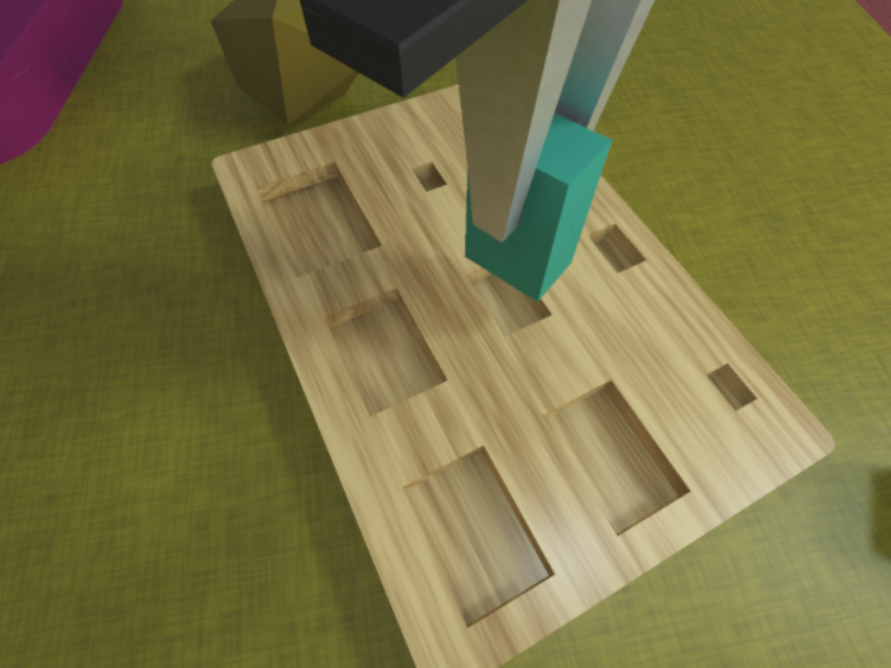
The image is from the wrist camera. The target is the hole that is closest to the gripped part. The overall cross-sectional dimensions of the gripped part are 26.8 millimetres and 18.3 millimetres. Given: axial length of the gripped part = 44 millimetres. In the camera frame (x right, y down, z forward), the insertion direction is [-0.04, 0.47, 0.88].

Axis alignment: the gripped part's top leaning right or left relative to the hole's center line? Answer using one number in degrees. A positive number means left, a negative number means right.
4

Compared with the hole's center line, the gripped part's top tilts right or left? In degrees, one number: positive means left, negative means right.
4

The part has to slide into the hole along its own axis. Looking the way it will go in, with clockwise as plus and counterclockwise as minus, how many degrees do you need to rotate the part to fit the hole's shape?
+23°

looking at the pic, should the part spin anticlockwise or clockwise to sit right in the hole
clockwise

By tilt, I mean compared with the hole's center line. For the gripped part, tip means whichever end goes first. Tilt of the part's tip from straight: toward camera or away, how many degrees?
Toward, 2°

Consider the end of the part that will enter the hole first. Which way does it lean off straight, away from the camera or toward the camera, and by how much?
Toward the camera, 2°

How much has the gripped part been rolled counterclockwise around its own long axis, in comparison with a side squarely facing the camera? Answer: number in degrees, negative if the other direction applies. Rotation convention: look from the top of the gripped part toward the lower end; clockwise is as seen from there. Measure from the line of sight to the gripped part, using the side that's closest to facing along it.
-27

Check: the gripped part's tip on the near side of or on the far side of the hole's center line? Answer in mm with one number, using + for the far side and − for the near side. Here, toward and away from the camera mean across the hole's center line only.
0.0
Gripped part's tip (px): [517, 260]
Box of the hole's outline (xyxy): [465, 255, 552, 336]
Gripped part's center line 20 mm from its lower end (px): [526, 212]
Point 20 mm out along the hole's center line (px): [518, 258]
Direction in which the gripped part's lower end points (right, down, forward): [0.01, 0.51, 0.86]
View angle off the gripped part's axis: 40 degrees

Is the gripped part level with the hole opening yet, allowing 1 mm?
No
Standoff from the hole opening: 19.4 mm
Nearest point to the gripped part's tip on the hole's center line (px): [517, 260]
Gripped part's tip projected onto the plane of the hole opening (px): [508, 294]
